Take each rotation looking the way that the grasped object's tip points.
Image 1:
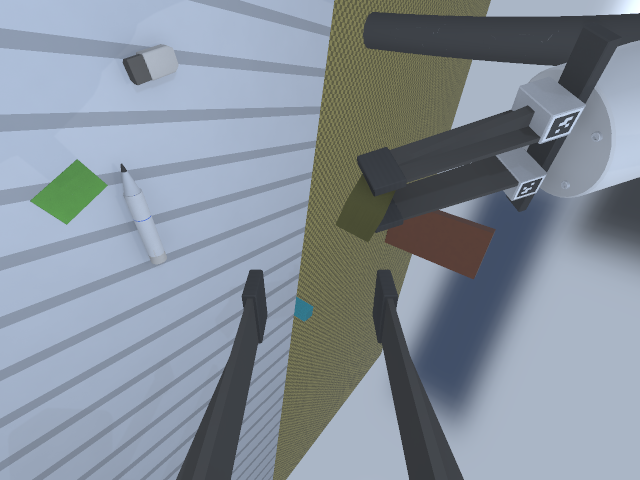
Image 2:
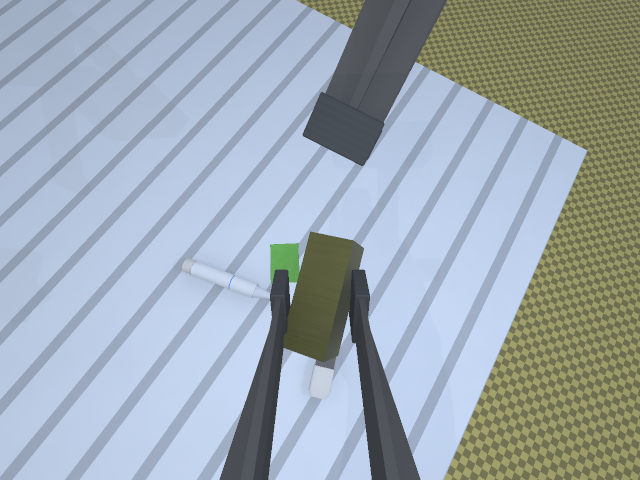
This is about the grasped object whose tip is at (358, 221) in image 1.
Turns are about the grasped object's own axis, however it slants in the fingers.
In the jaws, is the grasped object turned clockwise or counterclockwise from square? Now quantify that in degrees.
counterclockwise, 21°
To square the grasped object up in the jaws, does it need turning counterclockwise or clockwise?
clockwise
